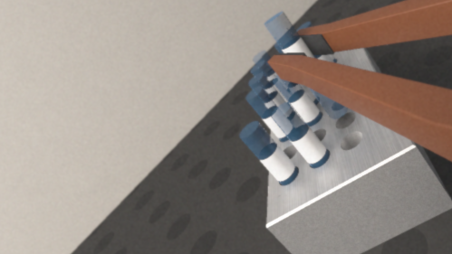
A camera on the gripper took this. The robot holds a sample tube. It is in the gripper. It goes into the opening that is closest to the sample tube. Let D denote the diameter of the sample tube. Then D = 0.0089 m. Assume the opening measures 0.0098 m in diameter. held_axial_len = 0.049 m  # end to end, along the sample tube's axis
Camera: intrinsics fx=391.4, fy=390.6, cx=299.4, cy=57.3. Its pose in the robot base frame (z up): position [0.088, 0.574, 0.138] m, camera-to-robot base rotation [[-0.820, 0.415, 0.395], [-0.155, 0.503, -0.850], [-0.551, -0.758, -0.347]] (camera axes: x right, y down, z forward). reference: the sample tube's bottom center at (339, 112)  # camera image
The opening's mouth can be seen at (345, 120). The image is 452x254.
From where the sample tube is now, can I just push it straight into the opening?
Not yet. Tilt the sample tube's rear end 5° toward the viewer, pivoting on its bottom. Then push it straight in.

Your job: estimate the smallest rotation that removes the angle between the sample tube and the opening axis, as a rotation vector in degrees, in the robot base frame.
[-5, -1, 0]

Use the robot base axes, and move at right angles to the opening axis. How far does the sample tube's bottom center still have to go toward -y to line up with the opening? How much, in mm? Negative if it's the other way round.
0.0

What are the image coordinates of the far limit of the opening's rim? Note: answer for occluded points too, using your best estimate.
(342, 115)

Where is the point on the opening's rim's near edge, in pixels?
(349, 125)

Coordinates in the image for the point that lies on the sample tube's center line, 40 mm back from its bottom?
(286, 35)

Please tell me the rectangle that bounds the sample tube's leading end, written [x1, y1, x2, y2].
[331, 106, 348, 119]

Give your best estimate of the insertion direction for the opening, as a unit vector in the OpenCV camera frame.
[0.55, 0.76, 0.35]

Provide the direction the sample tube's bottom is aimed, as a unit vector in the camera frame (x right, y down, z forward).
[0.55, 0.79, 0.26]

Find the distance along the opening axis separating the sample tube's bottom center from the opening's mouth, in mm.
4.6 mm

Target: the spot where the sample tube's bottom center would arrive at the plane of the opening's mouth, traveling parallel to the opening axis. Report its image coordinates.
(345, 120)
